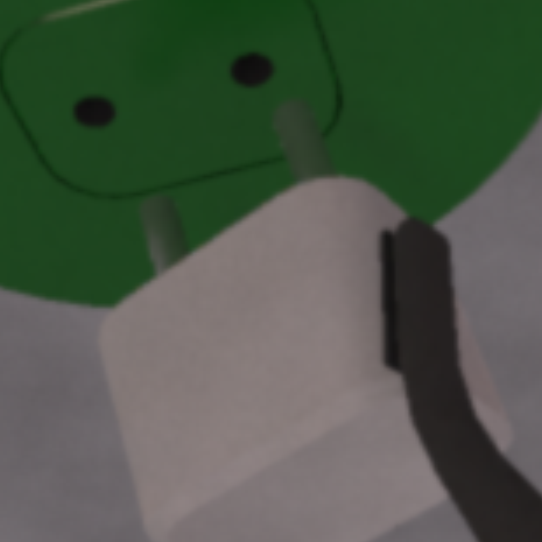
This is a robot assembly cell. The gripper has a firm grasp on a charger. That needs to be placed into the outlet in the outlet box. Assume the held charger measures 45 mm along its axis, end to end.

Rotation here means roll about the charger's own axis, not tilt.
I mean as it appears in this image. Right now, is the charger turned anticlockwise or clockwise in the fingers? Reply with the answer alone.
Clockwise
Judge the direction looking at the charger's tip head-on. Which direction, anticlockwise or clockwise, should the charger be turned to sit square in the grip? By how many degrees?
Clockwise, 21°
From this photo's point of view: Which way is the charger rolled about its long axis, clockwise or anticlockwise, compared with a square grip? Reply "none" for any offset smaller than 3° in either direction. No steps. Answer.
Clockwise
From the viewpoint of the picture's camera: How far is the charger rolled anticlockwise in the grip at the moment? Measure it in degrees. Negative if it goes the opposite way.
-21
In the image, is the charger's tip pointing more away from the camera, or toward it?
Away
